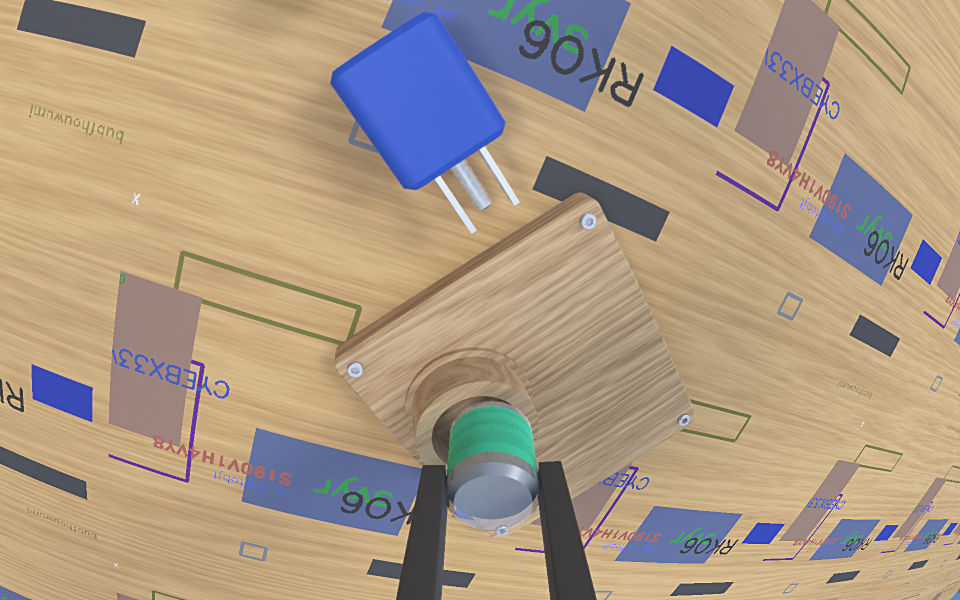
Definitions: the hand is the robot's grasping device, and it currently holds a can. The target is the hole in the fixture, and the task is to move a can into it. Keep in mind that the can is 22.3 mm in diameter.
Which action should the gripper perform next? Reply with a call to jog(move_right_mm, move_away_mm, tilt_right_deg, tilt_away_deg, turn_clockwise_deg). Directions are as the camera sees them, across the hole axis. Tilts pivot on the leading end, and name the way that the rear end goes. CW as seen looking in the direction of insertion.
jog(-3.8, 3.3, 10, 3, 0)
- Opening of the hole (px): (478, 435)
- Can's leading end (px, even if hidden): (490, 430)
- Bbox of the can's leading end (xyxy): [458, 403, 523, 456]
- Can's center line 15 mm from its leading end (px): (491, 465)
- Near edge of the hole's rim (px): (466, 398)
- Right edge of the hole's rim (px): (522, 420)
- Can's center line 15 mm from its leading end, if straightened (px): (502, 465)
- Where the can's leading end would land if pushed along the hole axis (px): (488, 422)
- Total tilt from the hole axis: 10.5°
